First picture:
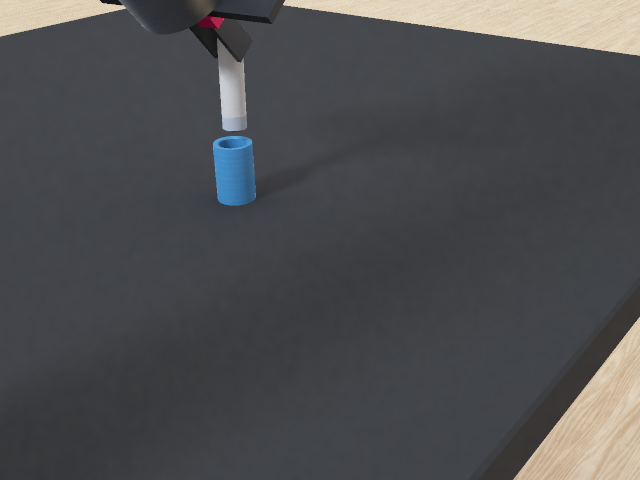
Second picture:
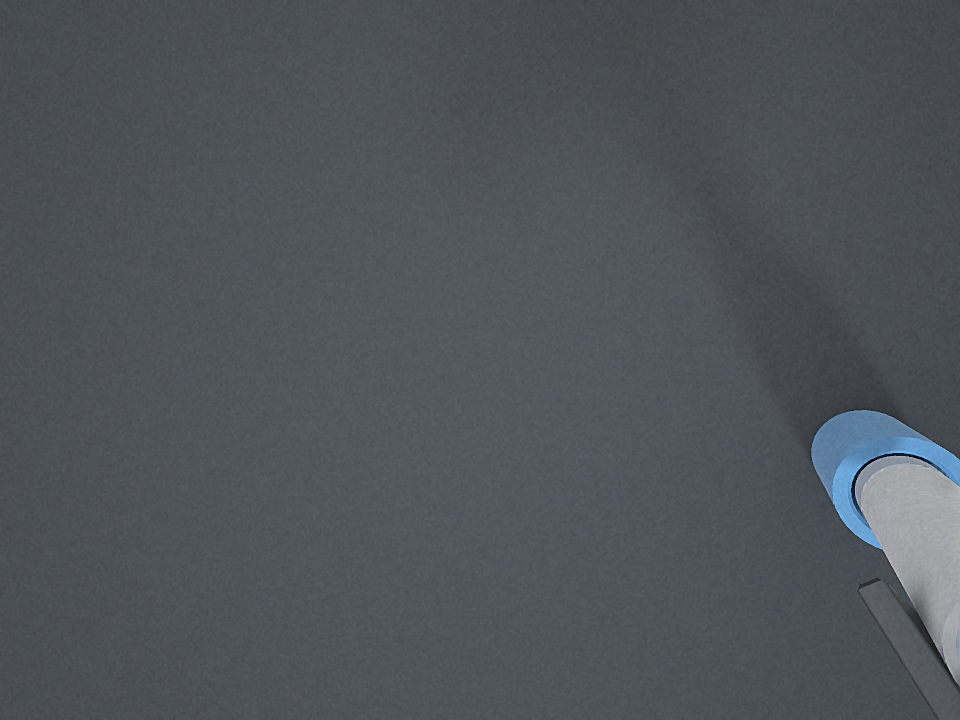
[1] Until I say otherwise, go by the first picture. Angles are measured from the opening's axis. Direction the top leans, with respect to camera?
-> Away from the camera.
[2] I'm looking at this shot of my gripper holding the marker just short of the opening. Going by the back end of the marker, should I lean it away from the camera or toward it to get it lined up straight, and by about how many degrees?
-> Toward the camera, 3°
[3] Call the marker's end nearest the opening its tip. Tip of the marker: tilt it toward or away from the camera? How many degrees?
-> Away, 3°
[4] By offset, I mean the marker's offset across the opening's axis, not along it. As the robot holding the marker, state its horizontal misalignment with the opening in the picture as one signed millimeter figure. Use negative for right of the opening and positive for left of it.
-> -2 mm
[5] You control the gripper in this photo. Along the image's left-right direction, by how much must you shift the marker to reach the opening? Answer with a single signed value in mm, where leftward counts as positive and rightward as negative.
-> +2 mm
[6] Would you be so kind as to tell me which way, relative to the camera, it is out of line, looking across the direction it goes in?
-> Away from the camera
